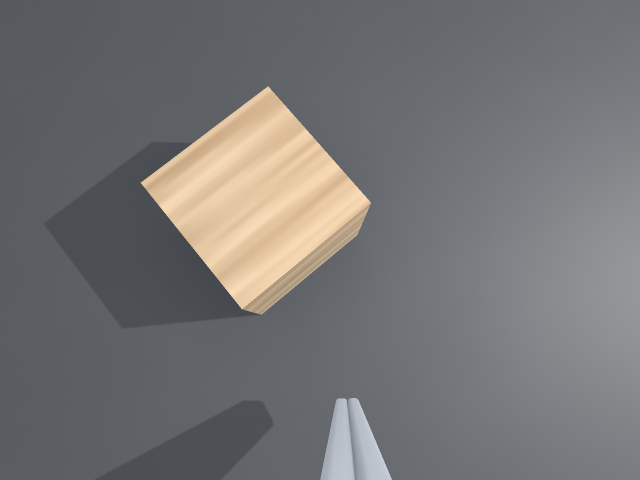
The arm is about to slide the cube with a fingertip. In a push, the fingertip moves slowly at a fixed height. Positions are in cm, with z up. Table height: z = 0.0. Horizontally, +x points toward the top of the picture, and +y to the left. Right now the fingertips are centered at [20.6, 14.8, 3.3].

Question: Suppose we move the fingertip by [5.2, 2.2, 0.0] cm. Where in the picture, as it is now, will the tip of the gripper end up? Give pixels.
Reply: [282, 256]

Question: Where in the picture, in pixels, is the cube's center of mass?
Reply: [264, 212]

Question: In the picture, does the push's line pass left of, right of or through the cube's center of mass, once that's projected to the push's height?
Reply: Through it

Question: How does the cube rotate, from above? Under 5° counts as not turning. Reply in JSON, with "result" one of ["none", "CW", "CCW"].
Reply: {"result": "none"}

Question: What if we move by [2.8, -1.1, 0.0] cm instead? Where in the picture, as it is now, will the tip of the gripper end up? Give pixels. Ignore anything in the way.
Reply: [377, 324]

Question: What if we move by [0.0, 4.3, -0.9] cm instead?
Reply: [223, 406]
